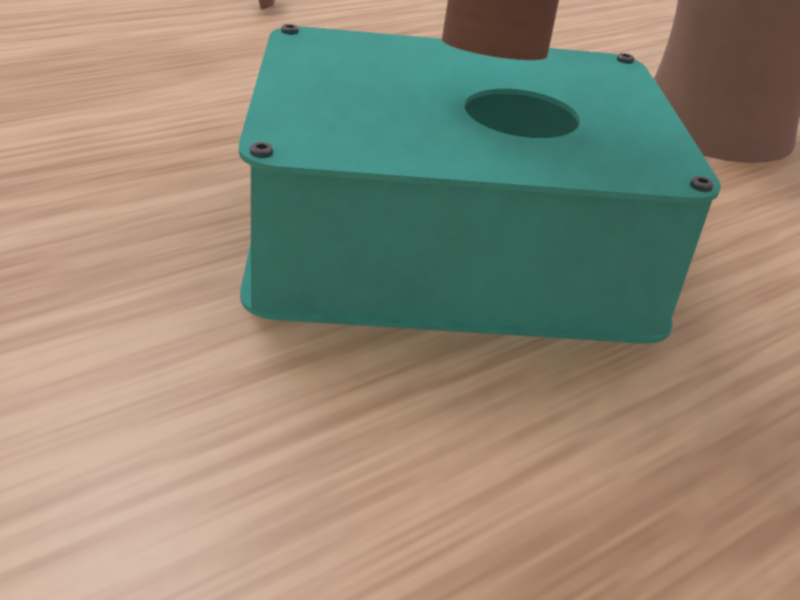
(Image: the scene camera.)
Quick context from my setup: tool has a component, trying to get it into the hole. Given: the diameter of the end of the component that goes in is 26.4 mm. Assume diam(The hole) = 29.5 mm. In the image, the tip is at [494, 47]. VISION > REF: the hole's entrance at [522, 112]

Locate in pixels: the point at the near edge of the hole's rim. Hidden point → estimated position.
[518, 136]
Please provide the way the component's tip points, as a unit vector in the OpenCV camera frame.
[-0.14, 0.89, 0.43]
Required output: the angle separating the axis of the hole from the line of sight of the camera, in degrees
67°
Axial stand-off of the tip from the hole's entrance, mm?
15 mm
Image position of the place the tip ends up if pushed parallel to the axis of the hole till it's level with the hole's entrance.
[485, 103]
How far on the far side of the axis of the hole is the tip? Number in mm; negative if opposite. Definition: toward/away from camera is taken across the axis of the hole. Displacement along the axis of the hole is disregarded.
+2
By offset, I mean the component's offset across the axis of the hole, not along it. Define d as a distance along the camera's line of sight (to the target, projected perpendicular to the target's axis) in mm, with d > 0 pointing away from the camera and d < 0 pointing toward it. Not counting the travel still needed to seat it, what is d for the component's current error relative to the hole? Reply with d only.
2
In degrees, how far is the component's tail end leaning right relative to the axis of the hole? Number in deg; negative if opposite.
+1
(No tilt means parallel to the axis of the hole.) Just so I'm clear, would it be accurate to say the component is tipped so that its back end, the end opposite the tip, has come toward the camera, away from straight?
No
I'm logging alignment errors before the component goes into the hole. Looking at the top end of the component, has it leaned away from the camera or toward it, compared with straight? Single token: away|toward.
away
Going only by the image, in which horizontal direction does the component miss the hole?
Leftward
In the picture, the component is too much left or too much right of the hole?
Too much left
